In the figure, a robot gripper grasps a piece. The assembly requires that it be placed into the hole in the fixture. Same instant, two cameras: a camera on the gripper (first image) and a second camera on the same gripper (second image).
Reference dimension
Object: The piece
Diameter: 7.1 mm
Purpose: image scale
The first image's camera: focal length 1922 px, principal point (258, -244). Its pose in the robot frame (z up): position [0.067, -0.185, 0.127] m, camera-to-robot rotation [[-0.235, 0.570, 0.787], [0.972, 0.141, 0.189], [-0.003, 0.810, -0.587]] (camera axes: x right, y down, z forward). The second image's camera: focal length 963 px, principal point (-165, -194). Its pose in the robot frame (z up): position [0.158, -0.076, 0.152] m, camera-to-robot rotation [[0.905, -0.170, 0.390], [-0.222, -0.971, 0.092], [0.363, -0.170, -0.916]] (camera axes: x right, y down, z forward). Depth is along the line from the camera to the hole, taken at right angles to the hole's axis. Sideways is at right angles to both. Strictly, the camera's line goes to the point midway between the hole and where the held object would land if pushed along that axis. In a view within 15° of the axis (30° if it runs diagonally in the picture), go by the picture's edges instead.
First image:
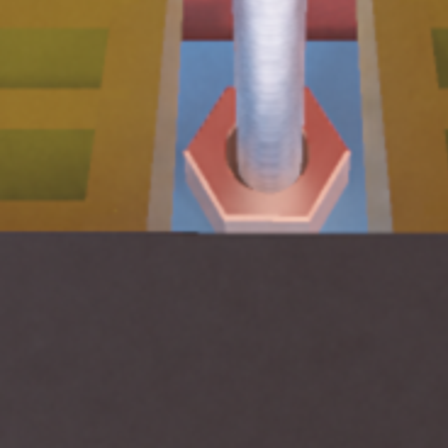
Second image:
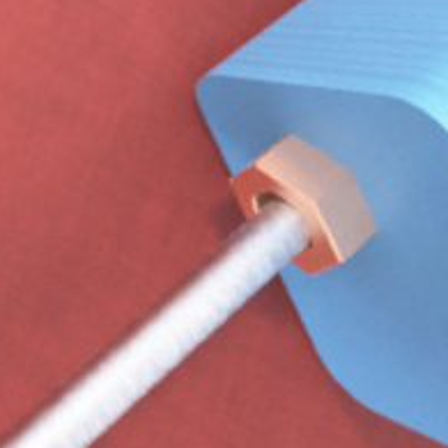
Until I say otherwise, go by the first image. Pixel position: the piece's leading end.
(269, 163)
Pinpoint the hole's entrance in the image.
(267, 150)
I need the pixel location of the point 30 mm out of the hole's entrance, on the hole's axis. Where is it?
(266, 24)
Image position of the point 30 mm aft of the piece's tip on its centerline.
(269, 38)
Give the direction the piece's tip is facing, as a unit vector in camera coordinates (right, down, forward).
[0.00, 0.59, 0.81]
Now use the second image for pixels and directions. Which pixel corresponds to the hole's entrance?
(281, 220)
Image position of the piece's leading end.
(289, 221)
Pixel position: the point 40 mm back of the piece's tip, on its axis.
(91, 398)
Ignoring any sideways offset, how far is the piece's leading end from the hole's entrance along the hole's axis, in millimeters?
0.2 mm
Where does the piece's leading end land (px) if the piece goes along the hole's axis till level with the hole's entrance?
(289, 221)
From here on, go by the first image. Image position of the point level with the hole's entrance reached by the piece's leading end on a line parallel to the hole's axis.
(269, 164)
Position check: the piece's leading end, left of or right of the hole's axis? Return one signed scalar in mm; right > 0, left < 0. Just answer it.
+0.3
